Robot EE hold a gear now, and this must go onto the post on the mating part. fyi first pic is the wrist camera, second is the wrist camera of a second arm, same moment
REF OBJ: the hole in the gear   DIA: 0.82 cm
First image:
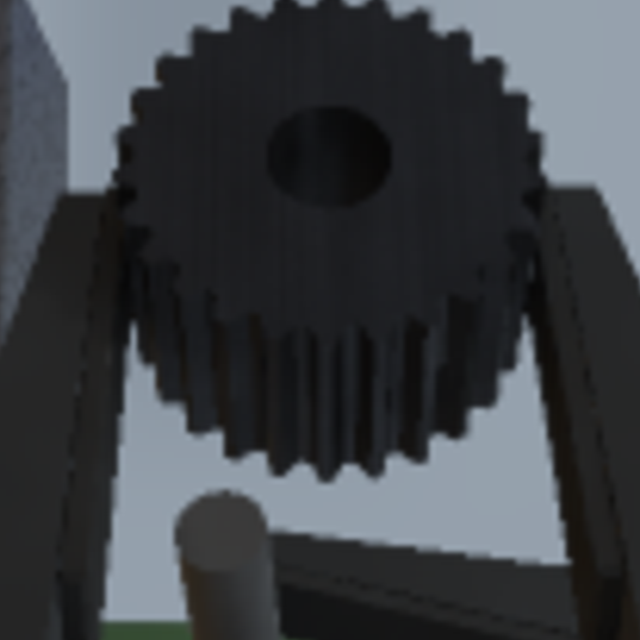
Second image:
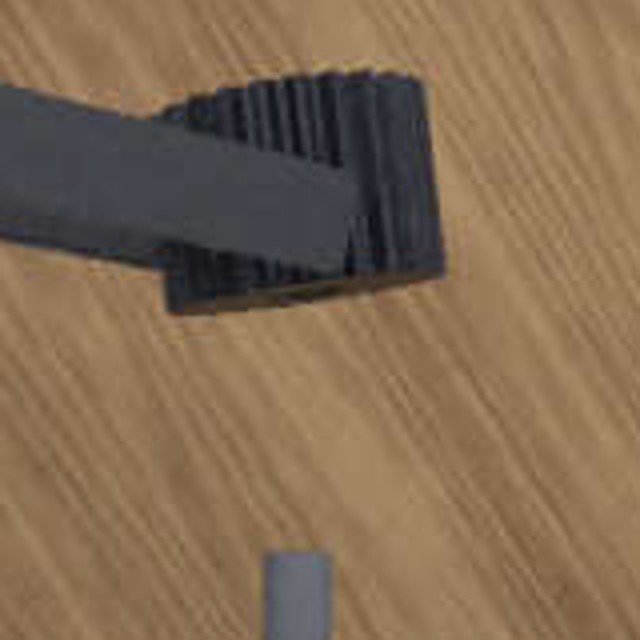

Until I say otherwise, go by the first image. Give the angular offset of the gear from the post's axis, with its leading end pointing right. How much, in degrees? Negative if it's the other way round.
-2
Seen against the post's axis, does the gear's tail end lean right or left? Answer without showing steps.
Right
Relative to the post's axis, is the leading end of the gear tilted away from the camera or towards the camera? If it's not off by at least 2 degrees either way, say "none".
Away
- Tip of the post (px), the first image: [220, 530]
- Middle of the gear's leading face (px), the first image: [328, 303]
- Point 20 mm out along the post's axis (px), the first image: [197, 373]
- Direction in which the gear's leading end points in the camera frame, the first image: [0.02, 0.63, 0.78]
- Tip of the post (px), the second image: [296, 551]
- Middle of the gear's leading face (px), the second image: [306, 294]
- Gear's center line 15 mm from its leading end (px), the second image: [285, 139]
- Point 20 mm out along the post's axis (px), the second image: [297, 366]
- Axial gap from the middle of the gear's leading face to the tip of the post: 26 mm
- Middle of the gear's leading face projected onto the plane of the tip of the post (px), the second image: [306, 557]
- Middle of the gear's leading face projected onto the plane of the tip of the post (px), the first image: [344, 517]
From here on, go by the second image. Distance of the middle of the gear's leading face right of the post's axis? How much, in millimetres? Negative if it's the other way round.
1
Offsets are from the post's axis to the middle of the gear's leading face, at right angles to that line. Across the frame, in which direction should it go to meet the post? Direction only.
left
